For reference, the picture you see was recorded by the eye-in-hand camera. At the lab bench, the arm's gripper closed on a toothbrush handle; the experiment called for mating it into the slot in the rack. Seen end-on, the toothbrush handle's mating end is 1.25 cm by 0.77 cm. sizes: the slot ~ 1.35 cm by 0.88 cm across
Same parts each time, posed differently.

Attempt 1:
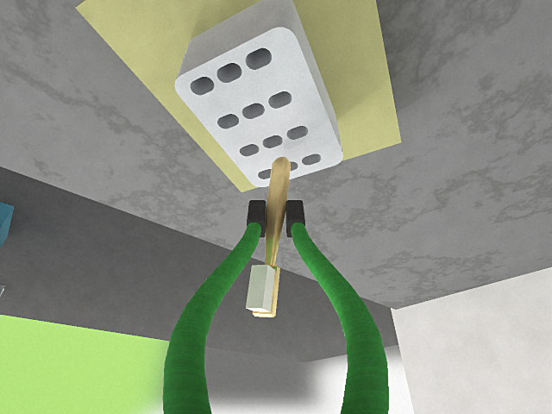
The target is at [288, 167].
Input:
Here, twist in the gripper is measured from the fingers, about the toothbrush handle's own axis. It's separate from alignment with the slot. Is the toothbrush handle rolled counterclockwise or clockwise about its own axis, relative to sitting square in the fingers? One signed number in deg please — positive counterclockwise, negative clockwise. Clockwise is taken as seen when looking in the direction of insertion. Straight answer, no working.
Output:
23.9
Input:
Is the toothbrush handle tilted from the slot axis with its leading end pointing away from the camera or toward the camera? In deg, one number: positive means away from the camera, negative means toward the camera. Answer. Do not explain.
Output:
-8.6
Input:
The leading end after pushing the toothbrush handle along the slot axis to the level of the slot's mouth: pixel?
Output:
[281, 151]

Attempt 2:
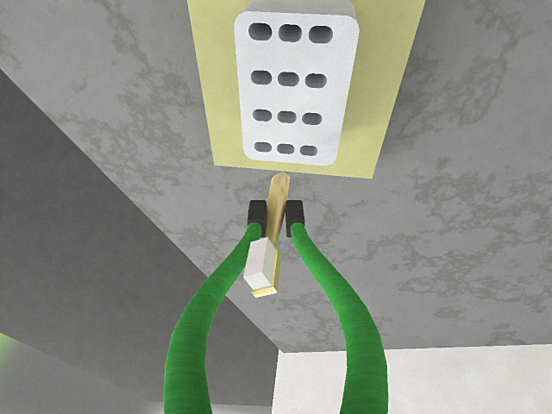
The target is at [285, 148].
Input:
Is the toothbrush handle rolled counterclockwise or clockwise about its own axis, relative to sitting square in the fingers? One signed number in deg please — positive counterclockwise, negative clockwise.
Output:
25.9
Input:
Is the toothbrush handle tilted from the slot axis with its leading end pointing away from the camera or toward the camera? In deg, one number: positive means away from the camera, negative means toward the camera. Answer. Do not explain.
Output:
7.1
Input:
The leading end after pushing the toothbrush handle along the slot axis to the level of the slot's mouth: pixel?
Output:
[285, 153]

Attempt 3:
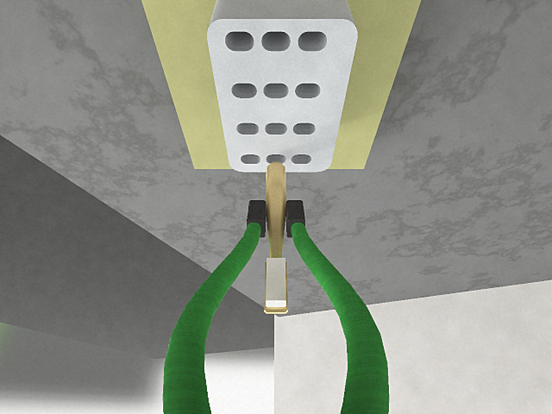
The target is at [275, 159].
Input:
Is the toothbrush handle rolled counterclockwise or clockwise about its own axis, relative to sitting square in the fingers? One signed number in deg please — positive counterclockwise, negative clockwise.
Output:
0.0
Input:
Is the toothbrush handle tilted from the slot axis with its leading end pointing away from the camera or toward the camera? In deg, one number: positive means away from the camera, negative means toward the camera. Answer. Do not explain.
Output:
0.0
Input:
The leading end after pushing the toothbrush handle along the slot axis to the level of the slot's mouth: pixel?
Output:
[275, 159]

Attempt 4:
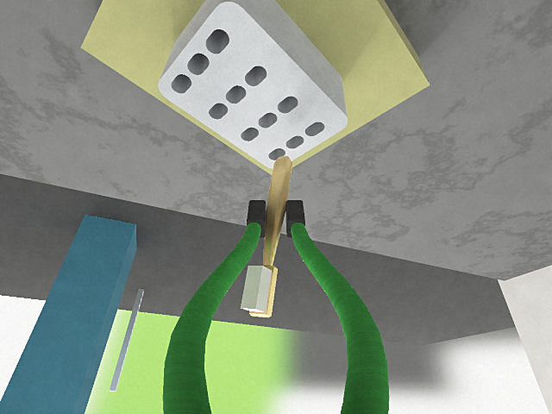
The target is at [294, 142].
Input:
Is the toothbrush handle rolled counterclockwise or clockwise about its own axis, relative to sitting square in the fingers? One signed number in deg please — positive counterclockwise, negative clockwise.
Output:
30.6
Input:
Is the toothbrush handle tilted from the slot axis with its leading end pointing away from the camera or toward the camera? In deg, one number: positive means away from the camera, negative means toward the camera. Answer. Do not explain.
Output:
-8.0
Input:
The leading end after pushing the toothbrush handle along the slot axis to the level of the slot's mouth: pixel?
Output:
[284, 140]

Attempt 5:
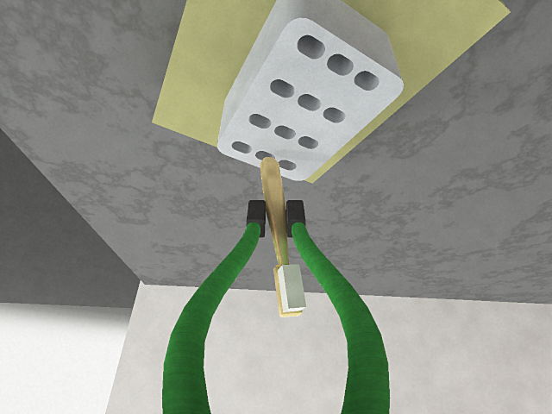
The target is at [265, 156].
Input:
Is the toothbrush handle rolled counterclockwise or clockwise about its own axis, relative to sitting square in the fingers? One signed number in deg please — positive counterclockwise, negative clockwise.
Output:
-15.1
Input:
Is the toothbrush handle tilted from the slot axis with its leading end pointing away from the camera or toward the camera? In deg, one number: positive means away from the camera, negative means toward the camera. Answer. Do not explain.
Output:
-3.9
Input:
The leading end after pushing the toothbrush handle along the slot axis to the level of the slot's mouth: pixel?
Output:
[269, 152]

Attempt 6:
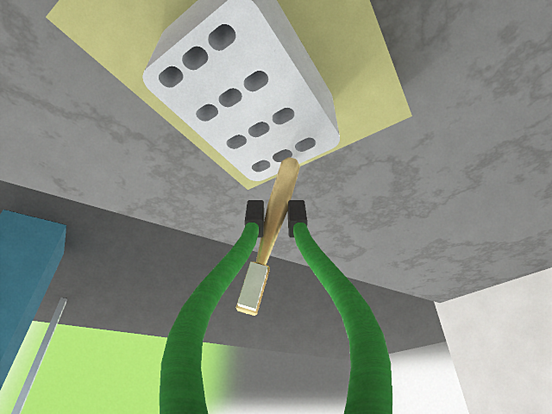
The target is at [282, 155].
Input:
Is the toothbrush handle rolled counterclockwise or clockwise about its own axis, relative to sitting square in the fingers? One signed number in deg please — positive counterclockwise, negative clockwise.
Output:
-3.5
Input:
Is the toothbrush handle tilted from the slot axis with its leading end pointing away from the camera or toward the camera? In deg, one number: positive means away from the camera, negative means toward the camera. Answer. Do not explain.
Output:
-9.0
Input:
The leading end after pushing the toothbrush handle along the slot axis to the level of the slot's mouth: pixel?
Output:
[291, 157]

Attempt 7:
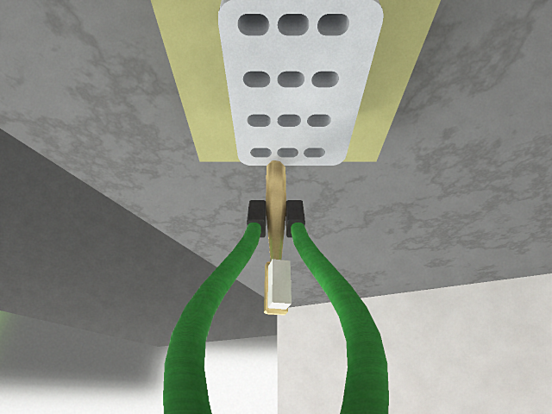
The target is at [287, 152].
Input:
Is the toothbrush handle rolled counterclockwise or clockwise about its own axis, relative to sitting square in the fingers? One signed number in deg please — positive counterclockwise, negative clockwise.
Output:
-14.0
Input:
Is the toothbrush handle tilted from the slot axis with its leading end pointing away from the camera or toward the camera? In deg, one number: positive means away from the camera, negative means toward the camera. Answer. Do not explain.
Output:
0.0
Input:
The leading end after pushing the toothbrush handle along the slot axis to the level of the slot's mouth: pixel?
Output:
[276, 162]

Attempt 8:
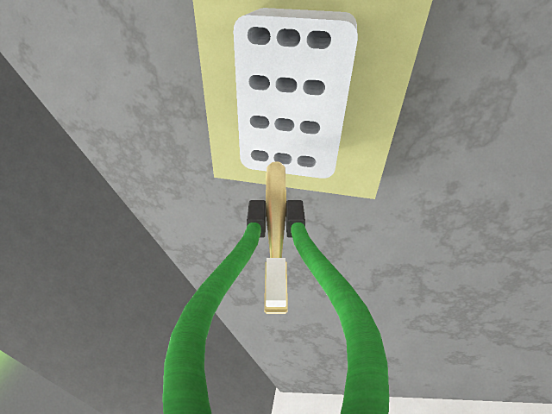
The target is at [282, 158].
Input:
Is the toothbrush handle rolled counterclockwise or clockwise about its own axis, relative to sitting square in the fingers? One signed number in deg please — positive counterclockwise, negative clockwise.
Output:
0.0
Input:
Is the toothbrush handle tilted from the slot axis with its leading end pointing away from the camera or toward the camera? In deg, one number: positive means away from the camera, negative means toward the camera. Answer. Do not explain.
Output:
-11.8
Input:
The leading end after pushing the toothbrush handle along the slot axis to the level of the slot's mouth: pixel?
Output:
[280, 151]
